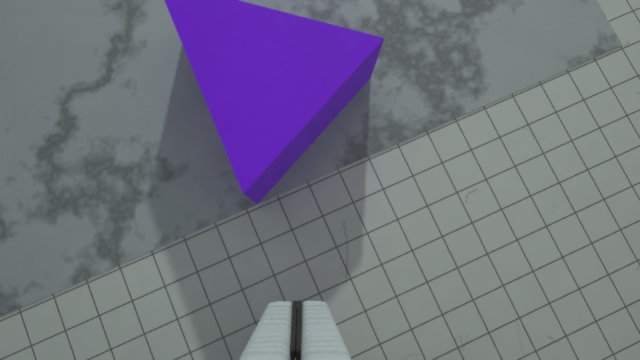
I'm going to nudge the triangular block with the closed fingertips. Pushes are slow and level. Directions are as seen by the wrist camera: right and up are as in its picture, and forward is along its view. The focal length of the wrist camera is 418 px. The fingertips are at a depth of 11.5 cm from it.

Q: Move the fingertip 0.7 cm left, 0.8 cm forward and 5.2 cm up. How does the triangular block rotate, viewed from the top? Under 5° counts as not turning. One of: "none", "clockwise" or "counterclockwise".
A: clockwise
